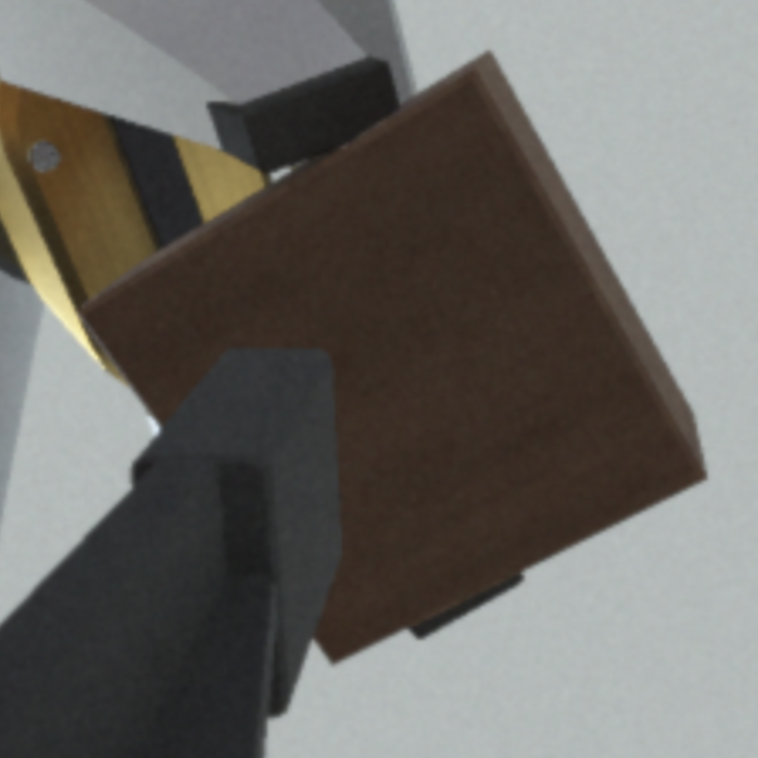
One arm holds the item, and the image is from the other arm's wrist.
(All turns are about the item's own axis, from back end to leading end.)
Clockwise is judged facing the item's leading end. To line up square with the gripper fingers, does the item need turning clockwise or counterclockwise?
clockwise

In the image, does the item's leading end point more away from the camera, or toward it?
toward

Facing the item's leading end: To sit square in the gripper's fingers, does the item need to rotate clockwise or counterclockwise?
clockwise

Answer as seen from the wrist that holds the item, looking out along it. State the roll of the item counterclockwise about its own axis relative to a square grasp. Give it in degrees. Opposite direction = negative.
-19

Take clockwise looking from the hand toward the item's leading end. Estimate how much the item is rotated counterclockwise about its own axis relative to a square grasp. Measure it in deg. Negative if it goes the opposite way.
-19
